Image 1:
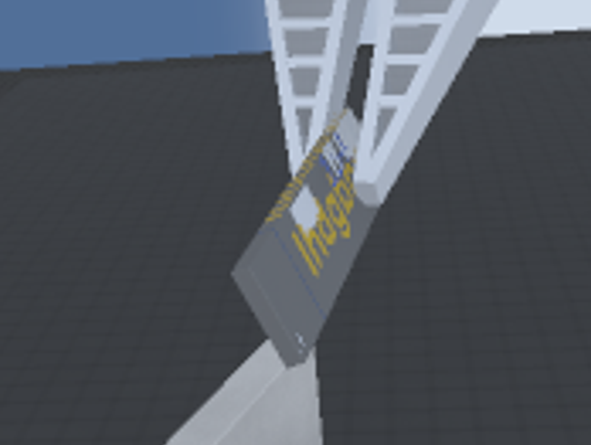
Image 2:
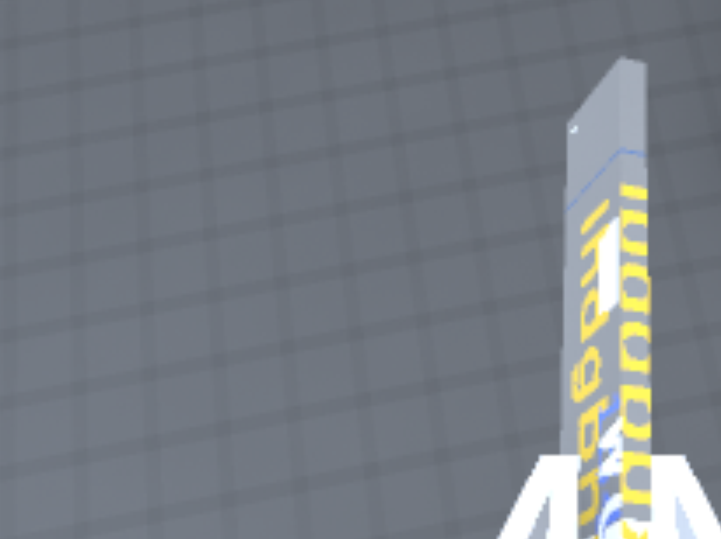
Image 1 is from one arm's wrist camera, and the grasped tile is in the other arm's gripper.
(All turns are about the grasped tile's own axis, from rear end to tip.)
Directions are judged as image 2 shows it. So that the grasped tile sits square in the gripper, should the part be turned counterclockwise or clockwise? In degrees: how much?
23 deg counterclockwise
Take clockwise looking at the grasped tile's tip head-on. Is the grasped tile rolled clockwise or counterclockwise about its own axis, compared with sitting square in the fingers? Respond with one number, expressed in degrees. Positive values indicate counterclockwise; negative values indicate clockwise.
23
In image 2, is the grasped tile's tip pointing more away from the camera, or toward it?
Away
